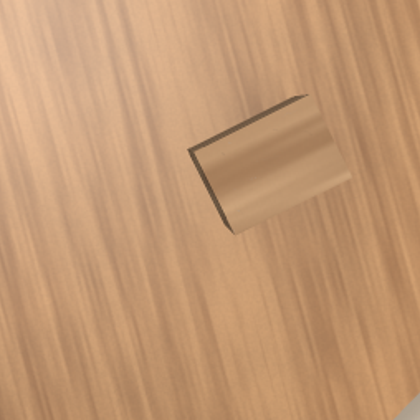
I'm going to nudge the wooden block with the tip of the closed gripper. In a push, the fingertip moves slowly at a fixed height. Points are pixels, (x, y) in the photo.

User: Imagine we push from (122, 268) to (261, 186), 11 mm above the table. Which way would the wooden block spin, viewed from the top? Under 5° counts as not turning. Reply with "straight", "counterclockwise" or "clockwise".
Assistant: counterclockwise
